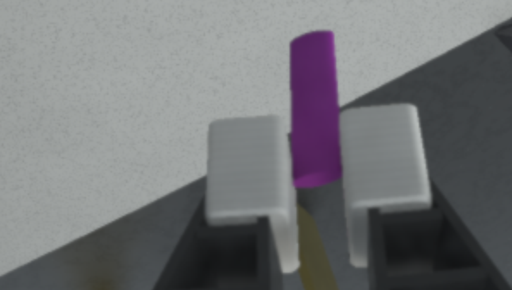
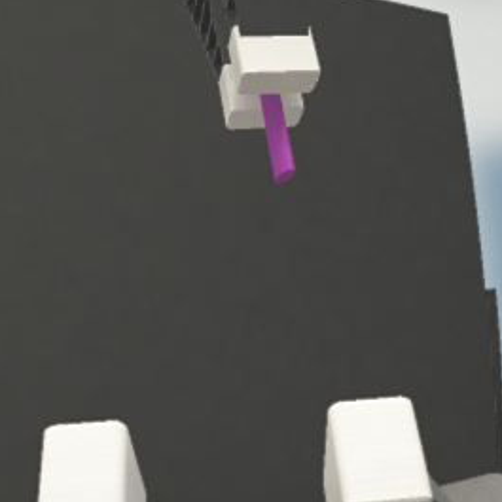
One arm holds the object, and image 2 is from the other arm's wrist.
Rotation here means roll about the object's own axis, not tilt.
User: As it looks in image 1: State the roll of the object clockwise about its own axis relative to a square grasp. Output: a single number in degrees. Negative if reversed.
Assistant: -18.3

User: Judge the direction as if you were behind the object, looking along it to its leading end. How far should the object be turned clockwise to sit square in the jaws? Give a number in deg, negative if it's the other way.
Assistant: 18.3

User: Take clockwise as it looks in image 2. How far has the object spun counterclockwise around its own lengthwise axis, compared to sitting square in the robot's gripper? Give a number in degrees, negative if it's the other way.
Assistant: -18.3

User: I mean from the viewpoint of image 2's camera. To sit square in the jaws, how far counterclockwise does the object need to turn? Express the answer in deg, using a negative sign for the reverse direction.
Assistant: 18.3
